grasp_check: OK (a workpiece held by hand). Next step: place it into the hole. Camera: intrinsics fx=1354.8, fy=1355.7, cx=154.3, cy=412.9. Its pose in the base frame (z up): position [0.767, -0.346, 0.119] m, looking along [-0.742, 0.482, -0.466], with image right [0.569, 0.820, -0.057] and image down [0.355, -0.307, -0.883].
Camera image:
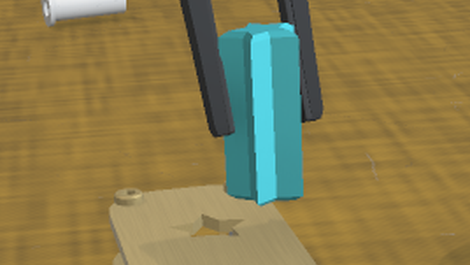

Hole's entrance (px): (209, 227)
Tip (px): (268, 196)
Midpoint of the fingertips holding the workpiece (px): (268, 127)
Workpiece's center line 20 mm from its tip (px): (264, 104)
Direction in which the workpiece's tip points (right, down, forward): [0.08, 0.89, 0.45]
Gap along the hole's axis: 7.1 mm
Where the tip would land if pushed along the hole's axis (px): (268, 227)
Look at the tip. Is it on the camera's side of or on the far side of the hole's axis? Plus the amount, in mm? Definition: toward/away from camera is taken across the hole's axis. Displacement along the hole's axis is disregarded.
1.4 mm to the camera's side
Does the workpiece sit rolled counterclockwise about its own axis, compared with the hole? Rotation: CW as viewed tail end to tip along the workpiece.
Yes
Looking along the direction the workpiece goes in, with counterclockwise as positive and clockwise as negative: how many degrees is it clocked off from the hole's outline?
9°
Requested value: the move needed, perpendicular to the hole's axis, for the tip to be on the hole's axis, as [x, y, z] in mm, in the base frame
[-9.0, -9.5, 0.0]
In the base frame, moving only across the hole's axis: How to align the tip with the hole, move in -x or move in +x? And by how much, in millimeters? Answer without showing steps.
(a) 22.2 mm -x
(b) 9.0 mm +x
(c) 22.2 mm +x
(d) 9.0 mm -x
d
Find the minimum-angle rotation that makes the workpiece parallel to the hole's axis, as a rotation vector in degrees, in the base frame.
[-1, 1, 0]
